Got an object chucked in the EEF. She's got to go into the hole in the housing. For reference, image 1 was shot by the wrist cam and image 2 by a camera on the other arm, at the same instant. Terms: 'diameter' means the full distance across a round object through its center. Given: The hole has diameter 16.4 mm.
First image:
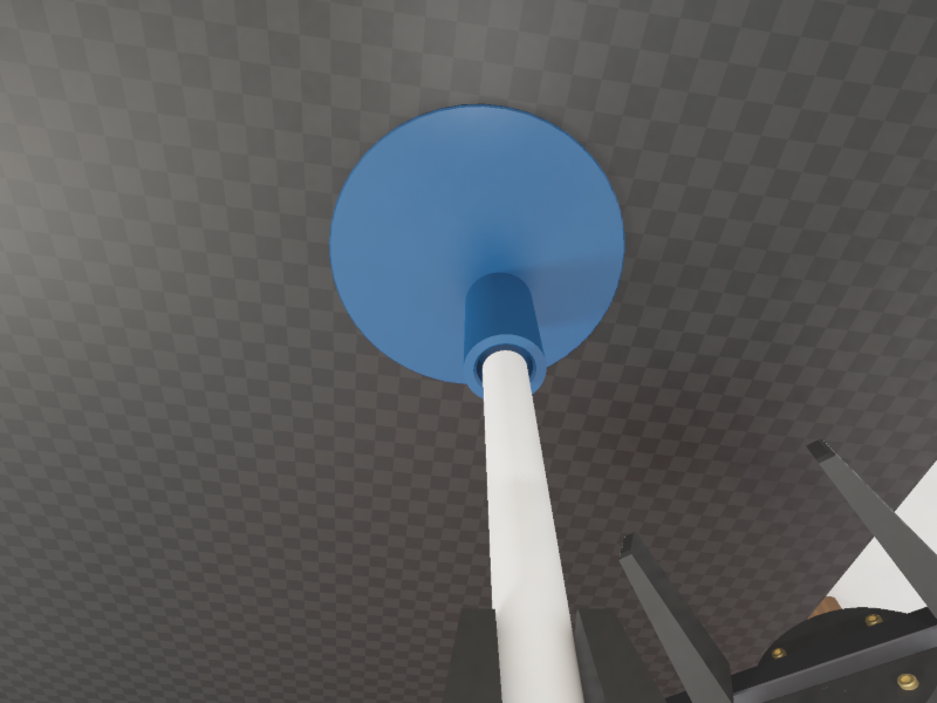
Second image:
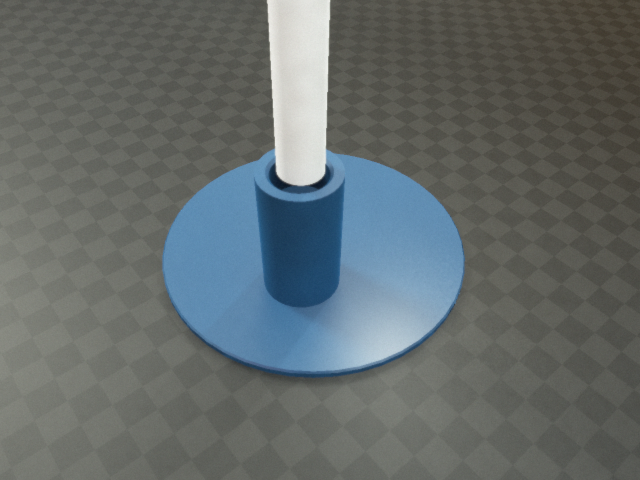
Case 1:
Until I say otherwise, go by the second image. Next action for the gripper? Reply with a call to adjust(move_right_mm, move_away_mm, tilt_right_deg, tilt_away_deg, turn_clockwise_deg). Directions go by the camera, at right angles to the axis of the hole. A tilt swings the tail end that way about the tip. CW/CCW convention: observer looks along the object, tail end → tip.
adjust(-0.3, -0.4, 0, 0, 0)
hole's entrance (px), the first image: x=504, y=370
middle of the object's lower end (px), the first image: x=504, y=369
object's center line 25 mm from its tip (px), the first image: x=510, y=425
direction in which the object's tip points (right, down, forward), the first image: [0.00, -0.53, 0.85]
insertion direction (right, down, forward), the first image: [0.01, -0.53, 0.85]
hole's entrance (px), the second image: x=299, y=171
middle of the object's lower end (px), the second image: x=300, y=169
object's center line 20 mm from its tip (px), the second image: x=300, y=103
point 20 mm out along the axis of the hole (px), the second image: x=298, y=104
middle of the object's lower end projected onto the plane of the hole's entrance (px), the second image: x=300, y=170
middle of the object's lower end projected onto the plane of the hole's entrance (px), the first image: x=504, y=368
